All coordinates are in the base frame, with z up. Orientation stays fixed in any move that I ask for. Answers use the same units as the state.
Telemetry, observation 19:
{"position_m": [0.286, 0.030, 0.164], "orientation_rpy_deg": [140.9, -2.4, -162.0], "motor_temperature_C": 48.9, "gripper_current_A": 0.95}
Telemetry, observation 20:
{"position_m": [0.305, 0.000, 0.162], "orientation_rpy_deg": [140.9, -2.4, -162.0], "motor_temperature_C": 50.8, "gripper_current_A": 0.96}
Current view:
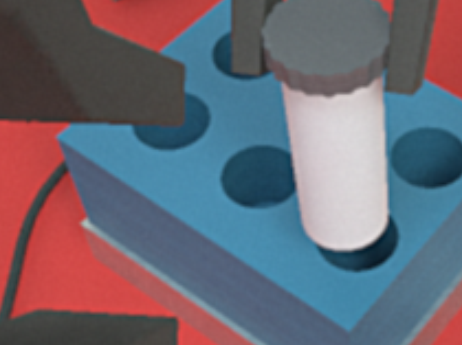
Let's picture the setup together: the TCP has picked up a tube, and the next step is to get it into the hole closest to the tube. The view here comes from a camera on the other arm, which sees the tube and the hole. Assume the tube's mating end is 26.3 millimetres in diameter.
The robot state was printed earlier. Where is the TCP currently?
[0.305, 0.000, 0.162]
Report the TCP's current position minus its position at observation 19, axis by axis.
[0.019, -0.030, -0.002]
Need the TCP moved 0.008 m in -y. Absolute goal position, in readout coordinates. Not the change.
[0.305, -0.008, 0.162]
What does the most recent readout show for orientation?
[140.9, -2.4, -162.0]
